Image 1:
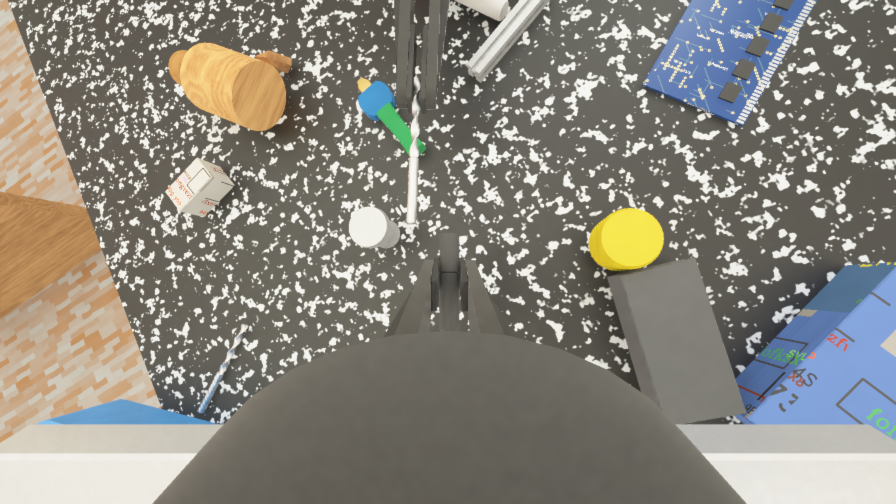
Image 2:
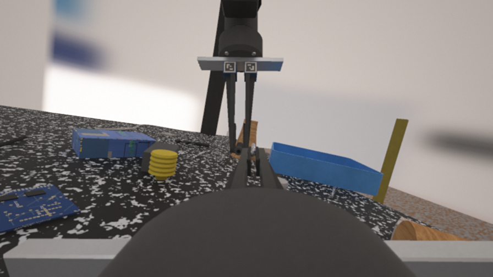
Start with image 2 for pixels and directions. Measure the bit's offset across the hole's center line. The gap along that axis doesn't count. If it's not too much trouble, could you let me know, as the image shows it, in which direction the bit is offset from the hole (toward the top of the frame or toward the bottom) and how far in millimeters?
Toward the top of the frame, 8.5 mm
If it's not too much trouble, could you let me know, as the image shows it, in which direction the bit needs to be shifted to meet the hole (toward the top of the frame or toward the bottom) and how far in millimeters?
Toward the bottom of the frame, 8.5 mm
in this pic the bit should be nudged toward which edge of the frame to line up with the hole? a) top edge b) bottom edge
b
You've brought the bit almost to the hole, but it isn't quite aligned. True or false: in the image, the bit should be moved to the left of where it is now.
True
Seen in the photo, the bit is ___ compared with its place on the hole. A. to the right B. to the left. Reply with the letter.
A
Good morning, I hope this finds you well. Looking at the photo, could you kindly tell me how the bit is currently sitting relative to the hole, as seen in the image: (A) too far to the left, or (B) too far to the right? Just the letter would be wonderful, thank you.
B
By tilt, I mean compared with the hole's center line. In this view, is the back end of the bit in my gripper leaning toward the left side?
Yes
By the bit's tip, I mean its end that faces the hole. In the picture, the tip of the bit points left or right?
right
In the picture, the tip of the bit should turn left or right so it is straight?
left
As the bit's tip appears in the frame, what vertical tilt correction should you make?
Tip tilted up
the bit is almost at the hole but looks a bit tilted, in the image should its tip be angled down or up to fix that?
its tip should be angled up.
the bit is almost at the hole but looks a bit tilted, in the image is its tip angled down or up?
its tip is angled down.
